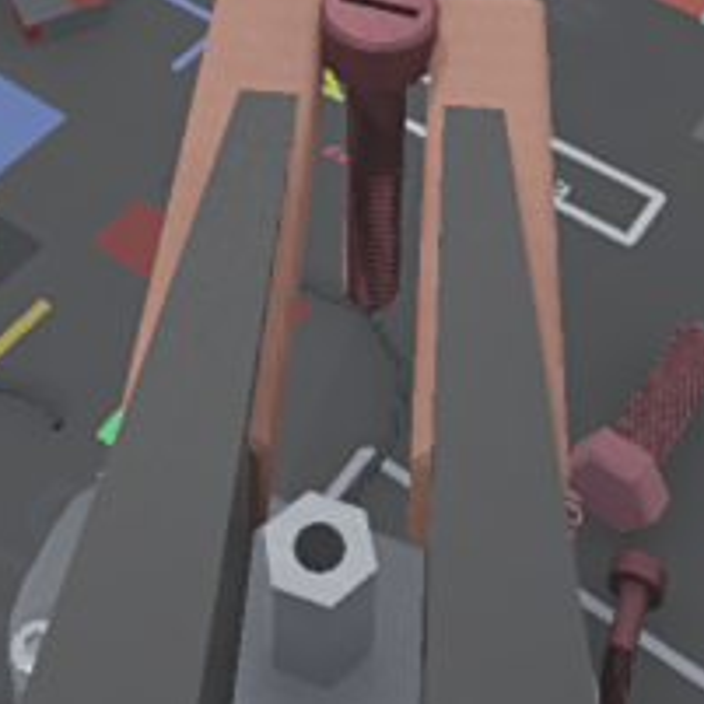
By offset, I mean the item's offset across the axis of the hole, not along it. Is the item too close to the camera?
Yes.

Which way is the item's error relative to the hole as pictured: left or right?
Right

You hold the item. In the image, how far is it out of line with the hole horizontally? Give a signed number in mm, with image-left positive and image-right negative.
-4.3 mm
